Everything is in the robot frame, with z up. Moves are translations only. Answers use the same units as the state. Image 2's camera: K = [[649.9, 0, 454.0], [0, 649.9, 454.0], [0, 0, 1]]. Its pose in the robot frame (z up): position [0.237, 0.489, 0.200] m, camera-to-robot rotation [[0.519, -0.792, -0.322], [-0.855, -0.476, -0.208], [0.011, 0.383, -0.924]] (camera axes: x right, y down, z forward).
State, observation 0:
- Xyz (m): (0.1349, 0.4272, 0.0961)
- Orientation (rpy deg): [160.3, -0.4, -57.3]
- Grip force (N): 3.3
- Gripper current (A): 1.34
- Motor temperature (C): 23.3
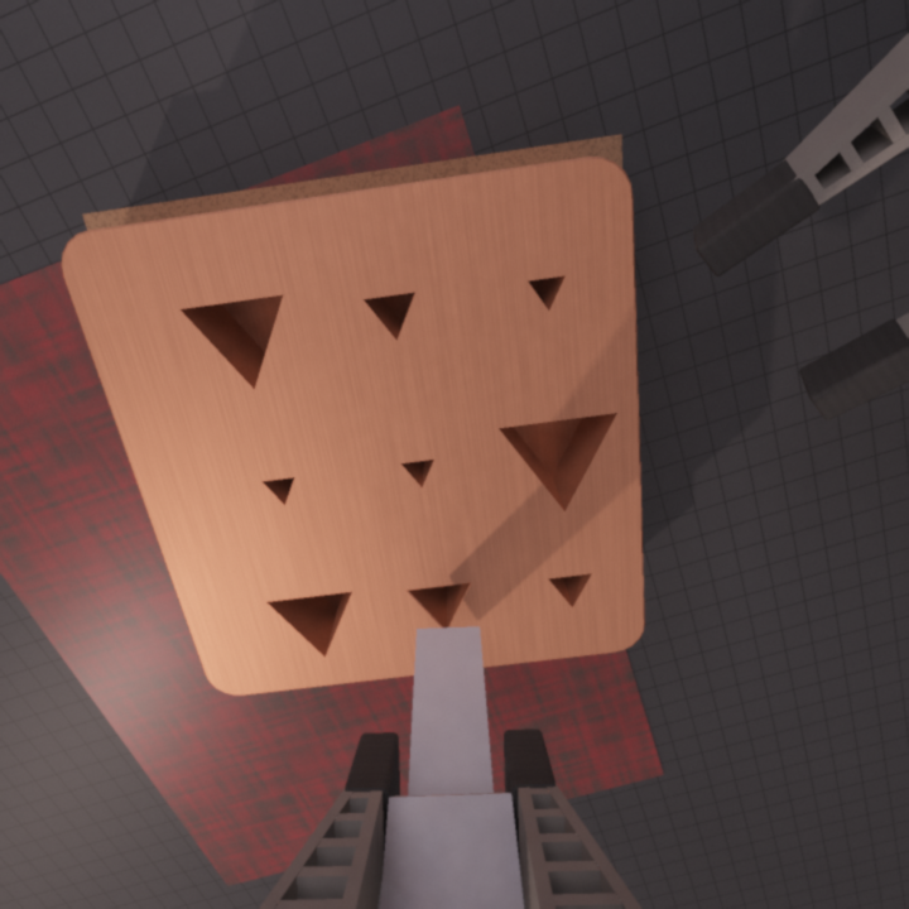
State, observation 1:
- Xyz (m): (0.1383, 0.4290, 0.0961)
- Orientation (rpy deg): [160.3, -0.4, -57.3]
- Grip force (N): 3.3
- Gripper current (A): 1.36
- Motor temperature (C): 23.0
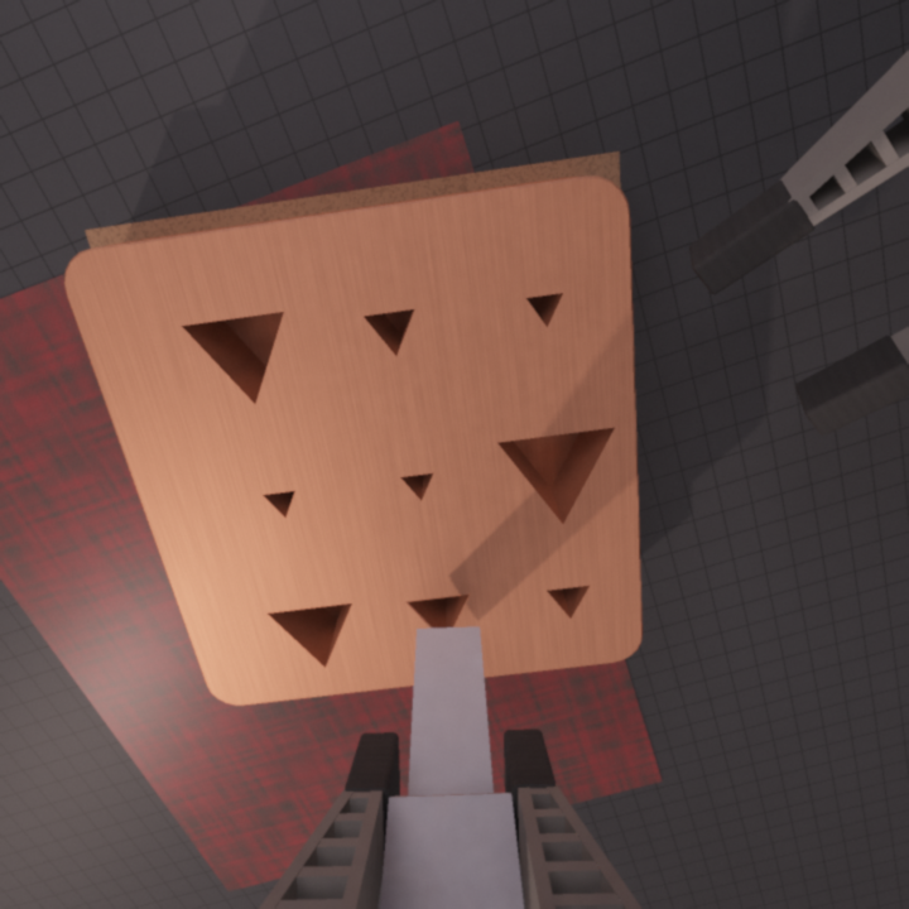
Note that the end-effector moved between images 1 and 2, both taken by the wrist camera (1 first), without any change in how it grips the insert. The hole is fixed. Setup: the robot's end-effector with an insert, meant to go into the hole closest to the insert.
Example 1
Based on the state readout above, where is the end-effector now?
(0.1383, 0.4290, 0.0961)
